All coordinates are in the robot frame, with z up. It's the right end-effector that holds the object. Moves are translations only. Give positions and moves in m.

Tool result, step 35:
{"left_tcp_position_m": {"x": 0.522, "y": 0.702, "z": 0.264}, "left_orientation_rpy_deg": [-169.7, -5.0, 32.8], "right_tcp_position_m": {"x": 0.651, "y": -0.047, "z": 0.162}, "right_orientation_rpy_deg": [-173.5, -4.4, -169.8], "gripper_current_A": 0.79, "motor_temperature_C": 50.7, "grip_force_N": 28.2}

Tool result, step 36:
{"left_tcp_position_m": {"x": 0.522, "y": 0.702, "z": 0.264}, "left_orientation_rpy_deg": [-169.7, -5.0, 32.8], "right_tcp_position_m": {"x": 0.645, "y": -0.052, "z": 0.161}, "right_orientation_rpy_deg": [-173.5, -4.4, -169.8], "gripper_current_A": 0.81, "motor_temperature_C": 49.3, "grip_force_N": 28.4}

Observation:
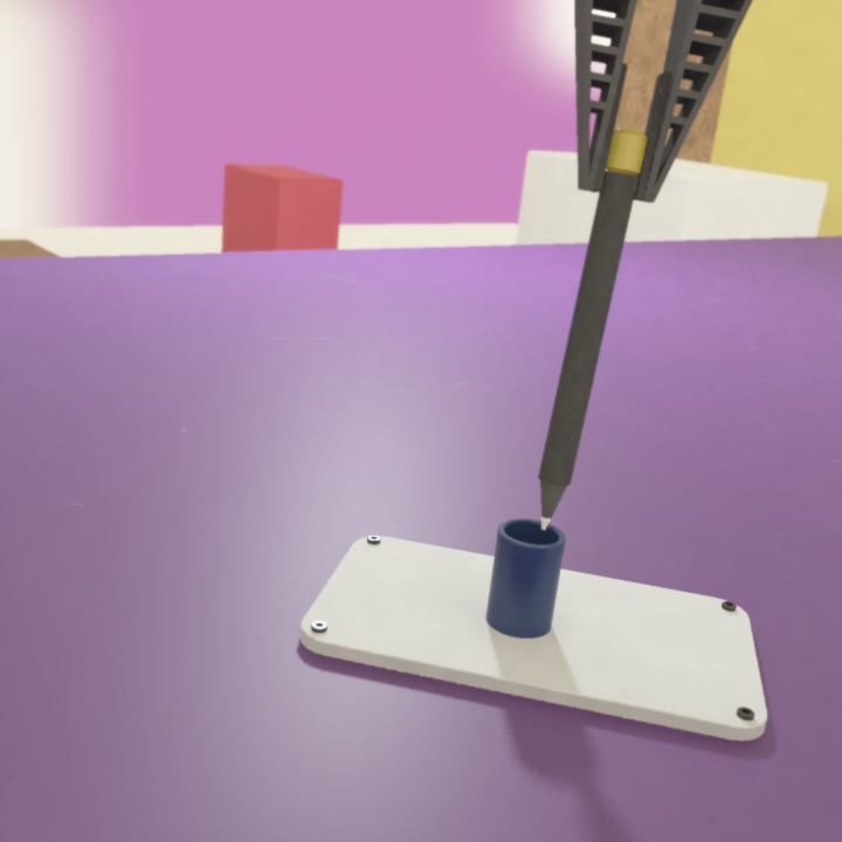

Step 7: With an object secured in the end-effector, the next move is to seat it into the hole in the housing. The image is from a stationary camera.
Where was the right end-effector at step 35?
{"x": 0.651, "y": -0.047, "z": 0.162}

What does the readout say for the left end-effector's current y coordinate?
0.702

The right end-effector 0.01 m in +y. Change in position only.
{"x": 0.000, "y": 0.010, "z": 0.000}

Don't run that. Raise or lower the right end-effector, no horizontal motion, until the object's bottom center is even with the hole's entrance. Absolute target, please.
{"x": 0.645, "y": -0.052, "z": 0.161}
